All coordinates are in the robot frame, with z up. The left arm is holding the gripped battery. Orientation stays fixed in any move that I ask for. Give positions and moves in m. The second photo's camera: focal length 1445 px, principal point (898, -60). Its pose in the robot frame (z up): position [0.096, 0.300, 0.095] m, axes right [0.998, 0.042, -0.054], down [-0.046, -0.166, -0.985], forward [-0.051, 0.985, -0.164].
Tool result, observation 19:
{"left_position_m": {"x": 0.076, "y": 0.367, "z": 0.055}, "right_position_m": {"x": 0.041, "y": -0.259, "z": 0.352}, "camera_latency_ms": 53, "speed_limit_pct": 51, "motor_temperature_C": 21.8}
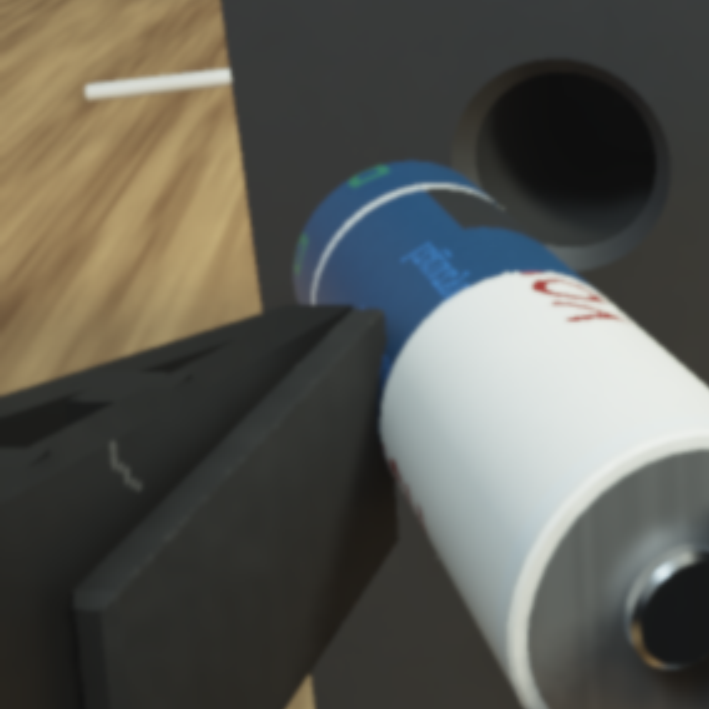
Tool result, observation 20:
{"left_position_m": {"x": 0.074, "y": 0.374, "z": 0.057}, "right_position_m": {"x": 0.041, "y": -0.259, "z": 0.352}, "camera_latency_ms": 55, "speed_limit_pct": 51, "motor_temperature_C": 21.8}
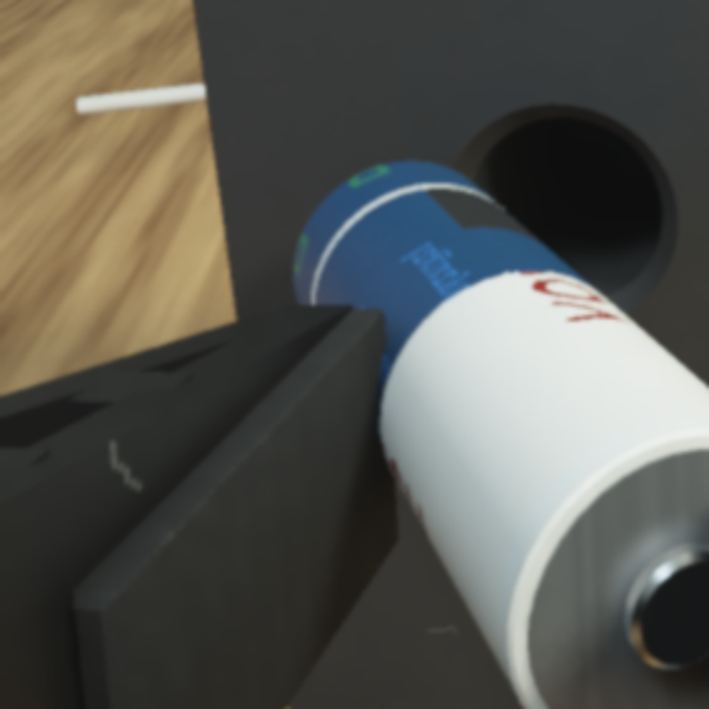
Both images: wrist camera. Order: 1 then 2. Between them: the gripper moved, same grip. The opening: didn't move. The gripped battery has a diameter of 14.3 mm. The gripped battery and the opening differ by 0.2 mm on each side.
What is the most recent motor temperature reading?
21.8 C
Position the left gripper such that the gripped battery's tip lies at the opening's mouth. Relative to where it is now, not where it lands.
{"x": 0.010, "y": 0.005, "z": 0.001}
